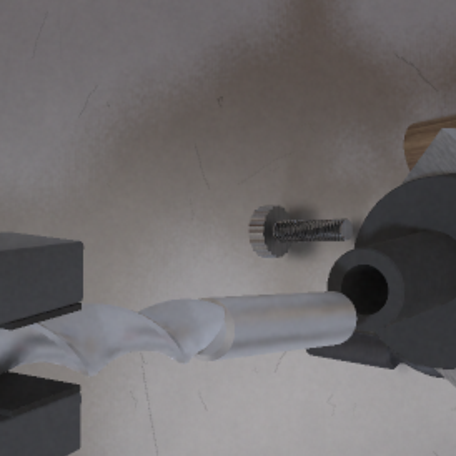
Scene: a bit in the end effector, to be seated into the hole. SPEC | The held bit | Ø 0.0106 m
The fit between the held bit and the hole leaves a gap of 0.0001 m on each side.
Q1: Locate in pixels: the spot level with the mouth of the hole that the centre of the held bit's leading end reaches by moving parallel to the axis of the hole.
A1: (370, 305)
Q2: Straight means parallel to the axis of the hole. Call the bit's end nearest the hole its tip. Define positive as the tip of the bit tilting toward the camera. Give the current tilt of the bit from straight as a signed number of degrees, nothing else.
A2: -3
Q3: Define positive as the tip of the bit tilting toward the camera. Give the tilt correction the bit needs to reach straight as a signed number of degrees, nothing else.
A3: 3
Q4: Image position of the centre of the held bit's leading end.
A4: (334, 317)
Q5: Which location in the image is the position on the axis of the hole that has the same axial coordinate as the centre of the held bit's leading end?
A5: (328, 301)
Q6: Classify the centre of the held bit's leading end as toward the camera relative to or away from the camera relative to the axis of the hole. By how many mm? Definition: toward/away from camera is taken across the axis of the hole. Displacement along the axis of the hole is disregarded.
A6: 0 mm
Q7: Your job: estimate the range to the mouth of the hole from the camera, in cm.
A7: 29.4 cm
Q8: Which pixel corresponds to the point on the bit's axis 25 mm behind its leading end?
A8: (277, 323)
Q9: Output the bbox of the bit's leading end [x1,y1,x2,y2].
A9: [314, 296, 353, 339]
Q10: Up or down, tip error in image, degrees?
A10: Down 6°
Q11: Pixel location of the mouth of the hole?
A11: (364, 289)
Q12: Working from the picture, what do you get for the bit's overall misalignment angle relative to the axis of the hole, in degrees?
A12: 6°
